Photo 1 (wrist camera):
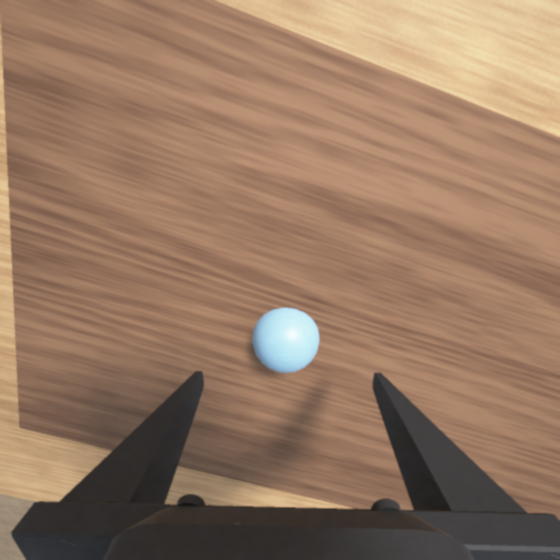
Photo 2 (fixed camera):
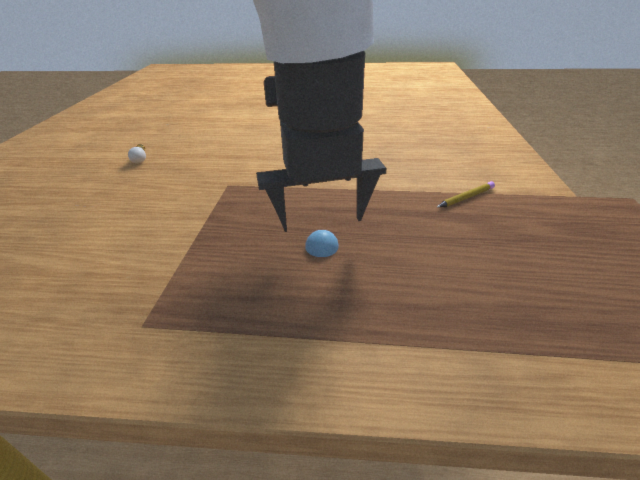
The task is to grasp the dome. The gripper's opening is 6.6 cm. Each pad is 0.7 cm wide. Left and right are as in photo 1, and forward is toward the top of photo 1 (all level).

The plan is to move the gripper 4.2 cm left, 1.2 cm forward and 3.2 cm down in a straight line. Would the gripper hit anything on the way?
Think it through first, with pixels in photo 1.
Path of the gripper's tip: (287, 378) to (202, 311)
Height above the table: 2.6 cm to -0.6 cm
After 2.8 cm, a finger hits the dome at (313, 346).
Answer: Yes
